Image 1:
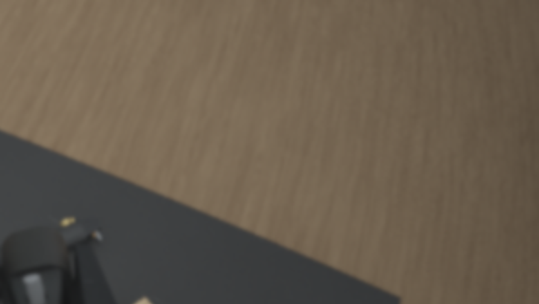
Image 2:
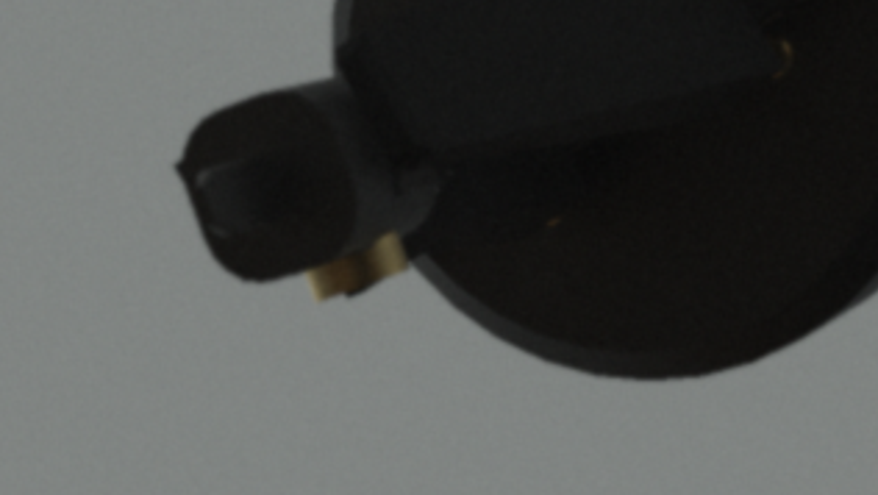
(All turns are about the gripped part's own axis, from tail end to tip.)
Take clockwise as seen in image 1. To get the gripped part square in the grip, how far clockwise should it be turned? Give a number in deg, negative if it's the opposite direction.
13

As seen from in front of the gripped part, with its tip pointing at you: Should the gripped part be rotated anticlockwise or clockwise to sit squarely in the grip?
anticlockwise
